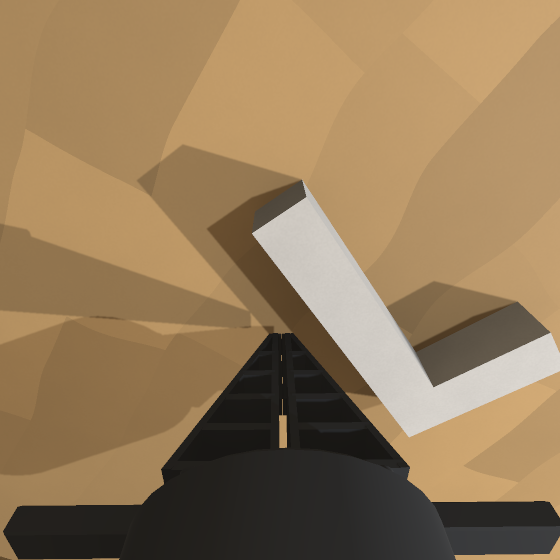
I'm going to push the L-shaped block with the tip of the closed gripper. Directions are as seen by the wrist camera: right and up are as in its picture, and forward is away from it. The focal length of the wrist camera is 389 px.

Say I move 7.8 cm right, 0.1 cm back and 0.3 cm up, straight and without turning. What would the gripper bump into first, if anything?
The L-shaped block
